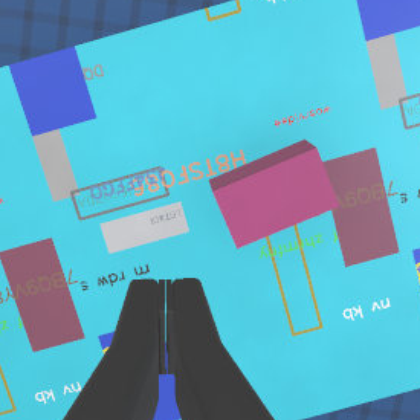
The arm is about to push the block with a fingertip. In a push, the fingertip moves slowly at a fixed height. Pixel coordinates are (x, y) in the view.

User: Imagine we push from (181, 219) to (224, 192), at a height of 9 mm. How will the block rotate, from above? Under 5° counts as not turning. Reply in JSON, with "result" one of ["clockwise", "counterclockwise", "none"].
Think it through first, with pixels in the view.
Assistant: In the view, it goes mostly right.
The center of mass is at (271, 192).
The push's line passes above the center of mass.
Pushing right, above the center of mass, turns it clockwise.
Answer: {"result": "clockwise"}
